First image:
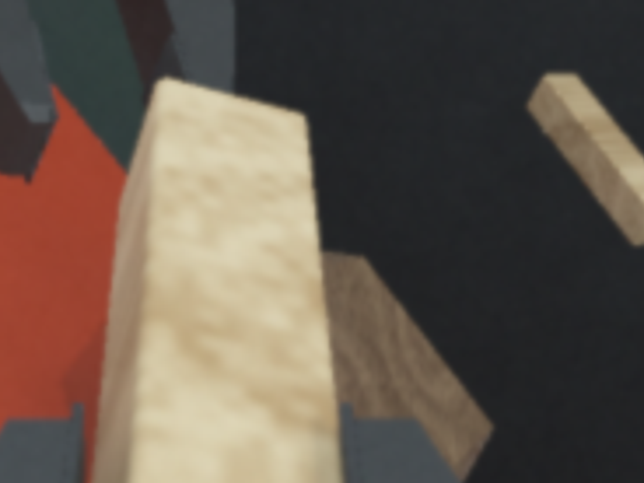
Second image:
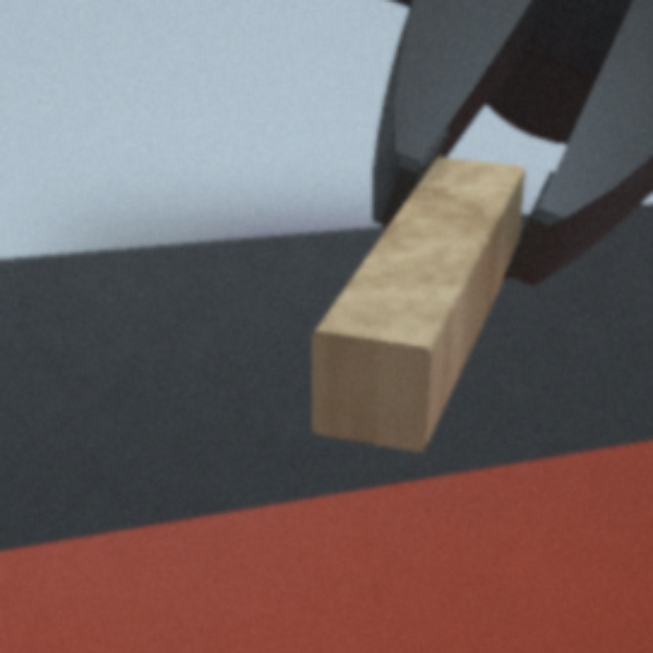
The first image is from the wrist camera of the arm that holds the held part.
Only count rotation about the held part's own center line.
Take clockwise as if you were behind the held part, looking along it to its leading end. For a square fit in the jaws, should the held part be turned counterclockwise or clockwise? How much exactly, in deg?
16 deg counterclockwise
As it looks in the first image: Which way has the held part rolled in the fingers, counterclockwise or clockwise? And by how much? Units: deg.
16 deg clockwise
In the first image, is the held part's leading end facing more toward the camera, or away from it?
away
